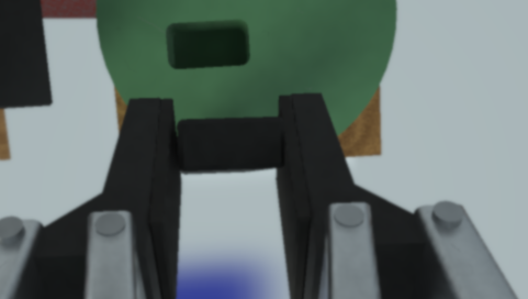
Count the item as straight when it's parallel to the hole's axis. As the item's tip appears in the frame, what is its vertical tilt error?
Tip tilted down
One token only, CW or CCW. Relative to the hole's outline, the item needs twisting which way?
CCW
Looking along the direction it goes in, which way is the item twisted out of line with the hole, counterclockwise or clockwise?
It's twisted 2° clockwise out of line.
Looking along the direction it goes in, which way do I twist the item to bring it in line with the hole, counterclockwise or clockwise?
Twist it 2° counterclockwise.
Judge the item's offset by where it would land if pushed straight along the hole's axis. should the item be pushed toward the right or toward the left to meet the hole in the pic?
toward the left
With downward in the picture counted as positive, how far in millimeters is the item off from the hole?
+30.0 mm
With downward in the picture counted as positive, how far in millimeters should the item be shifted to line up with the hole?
-30.0 mm
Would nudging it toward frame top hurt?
No
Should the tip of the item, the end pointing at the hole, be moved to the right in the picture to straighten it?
Yes
